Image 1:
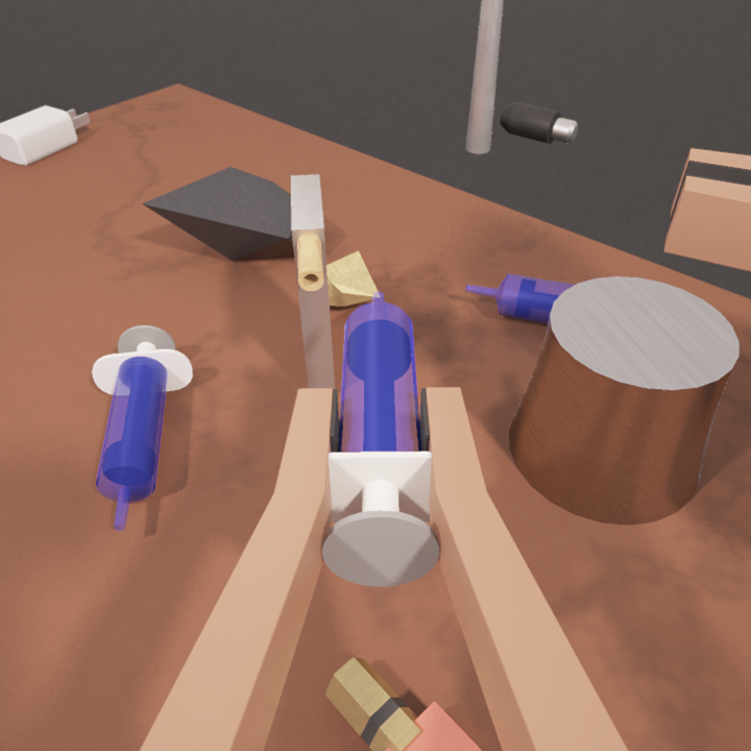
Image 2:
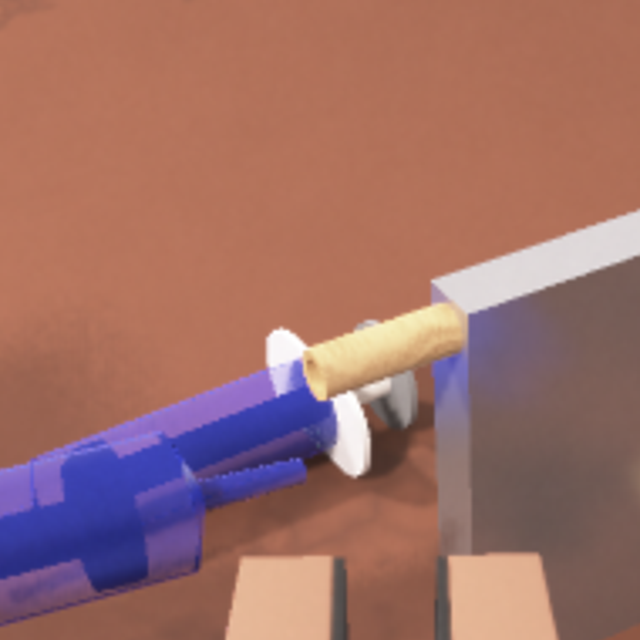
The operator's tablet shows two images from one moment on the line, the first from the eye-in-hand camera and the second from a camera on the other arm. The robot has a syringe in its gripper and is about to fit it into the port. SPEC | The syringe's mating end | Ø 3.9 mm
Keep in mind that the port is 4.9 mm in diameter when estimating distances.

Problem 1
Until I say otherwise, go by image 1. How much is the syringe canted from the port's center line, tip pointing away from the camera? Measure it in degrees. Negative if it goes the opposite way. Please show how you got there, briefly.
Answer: If it were straight, the syringe would be seen about 36° from end-on
It's seen about 33° from end-on
Its tail end leans 36 - 33 = 3° nearer to the camera, so its tip points further from the camera
Final answer: 3
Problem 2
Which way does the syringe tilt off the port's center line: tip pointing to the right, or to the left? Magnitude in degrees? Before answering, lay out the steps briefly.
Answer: Tip at (378, 296)
50 mm back along its center line: (379, 416)
If it were straight, that would be at (400, 421)
The difference has a component of 20.9 px to the left
At about 4.32 px/mm, that's 20.9 / 4.32 = 4.8 mm
Its tail end leans asin(4.8 / 50) = 6° that way, so its tip points to the right
Final answer: right, 6°
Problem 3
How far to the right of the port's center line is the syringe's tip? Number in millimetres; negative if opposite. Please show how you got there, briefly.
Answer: Tip at (378, 296), port at (311, 280)
Gap along the axis ≈ 11.4 mm
Pushed straight in, it lands at (374, 274)
Its miss has a component of 63.7 px to the right
Scale that way ≈ 3.34 px/mm
Offset = 63.7 / 3.34 = 19.1 mm
Final answer: 19.1
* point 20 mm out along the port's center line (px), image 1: (313, 321)
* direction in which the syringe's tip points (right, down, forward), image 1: [0.00, -0.64, 0.77]
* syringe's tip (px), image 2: (302, 470)
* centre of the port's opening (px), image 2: (314, 375)
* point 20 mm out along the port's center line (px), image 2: (181, 421)
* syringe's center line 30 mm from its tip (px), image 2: (73, 529)
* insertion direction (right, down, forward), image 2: [0.88, -0.34, 0.34]
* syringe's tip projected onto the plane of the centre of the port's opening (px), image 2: (381, 441)
